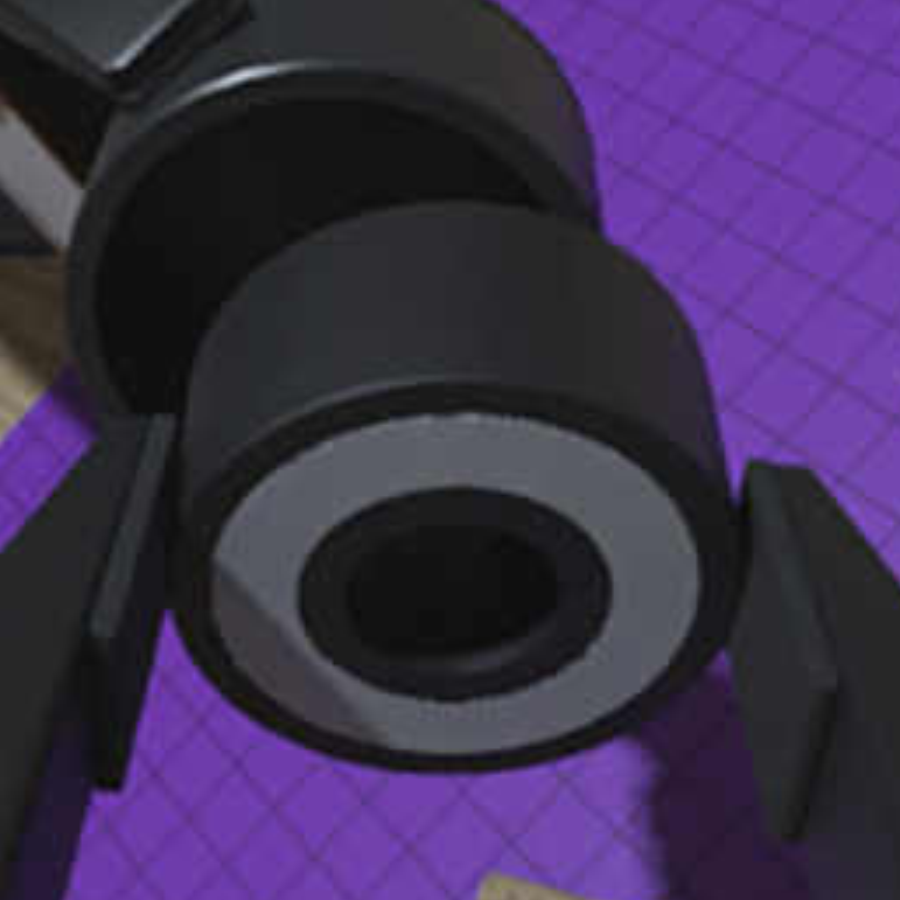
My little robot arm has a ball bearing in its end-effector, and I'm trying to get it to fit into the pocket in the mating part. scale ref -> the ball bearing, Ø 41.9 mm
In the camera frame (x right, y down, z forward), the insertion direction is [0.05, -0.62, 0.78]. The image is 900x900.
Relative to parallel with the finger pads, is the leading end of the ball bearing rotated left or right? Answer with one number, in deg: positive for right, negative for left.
-2
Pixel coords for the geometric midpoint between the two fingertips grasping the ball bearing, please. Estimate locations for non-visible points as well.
(453, 511)
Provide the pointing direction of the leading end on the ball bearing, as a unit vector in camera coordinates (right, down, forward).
[0.01, -0.71, 0.71]
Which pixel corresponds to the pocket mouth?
(336, 328)
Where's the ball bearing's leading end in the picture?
(447, 422)
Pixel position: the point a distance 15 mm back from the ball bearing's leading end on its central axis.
(452, 554)
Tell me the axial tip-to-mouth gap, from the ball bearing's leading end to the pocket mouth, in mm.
12.7 mm
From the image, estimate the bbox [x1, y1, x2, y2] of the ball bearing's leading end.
[189, 202, 708, 600]
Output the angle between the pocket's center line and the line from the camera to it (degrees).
31°
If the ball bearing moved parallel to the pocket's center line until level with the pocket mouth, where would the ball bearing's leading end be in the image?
(449, 340)
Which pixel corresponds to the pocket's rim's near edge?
(345, 97)
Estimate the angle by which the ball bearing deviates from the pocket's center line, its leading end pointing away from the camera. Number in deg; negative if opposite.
-6
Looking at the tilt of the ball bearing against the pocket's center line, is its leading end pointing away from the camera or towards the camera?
towards
